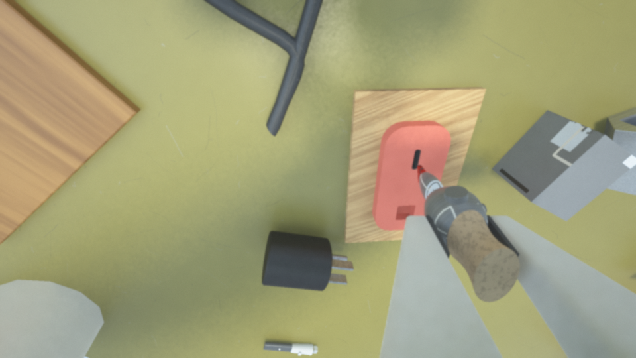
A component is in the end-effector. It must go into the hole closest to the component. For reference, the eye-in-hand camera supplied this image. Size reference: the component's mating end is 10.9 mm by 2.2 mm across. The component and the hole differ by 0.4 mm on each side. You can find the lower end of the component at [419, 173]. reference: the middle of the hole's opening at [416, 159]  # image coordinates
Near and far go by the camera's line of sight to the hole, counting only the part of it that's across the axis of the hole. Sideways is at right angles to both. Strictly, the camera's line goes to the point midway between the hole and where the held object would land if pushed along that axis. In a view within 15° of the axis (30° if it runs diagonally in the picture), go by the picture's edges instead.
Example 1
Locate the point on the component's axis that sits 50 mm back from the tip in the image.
[469, 241]
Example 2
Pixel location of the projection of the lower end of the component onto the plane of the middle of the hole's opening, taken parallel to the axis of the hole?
[414, 167]
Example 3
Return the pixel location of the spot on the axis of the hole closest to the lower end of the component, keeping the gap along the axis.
[421, 165]
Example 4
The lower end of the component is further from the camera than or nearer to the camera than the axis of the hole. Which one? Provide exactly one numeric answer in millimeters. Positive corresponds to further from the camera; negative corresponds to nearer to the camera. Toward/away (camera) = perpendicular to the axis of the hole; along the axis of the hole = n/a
+4
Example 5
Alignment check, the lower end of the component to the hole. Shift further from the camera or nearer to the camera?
nearer
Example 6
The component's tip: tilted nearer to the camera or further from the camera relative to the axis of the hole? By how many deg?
further, 2°
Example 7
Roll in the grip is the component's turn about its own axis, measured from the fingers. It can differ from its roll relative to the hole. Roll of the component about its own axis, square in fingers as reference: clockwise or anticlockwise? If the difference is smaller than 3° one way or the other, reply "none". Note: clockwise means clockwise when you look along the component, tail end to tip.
anticlockwise
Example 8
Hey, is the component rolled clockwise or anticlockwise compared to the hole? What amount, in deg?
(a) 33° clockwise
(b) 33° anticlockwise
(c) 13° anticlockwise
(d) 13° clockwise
c
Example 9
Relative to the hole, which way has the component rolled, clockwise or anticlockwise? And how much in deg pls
anticlockwise, 13°
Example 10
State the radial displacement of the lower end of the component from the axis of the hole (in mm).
5 mm
